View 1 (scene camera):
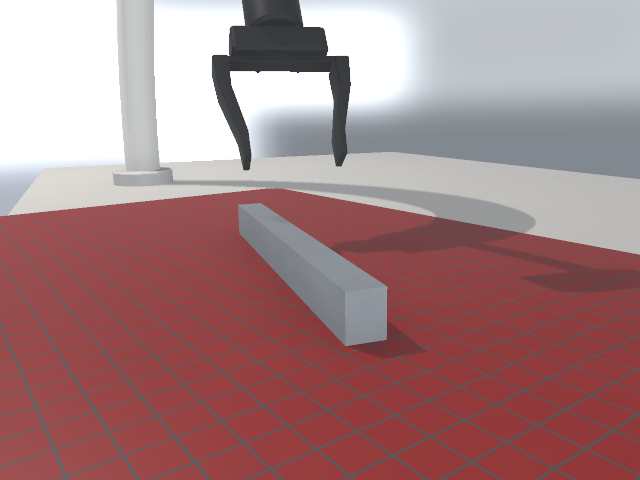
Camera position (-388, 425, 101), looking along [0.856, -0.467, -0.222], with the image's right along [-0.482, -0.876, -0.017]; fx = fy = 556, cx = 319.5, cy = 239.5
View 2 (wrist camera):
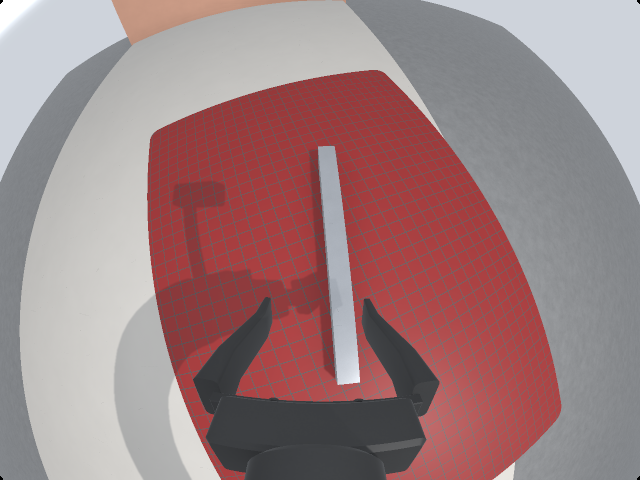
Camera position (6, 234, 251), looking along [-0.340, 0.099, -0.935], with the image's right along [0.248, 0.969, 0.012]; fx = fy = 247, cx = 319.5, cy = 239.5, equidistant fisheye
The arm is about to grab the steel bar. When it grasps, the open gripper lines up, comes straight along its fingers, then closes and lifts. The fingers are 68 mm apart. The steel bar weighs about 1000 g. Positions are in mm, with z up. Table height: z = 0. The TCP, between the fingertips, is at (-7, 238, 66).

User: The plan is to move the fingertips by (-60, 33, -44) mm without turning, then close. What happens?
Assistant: It's held firmly, and lifts cleanly.
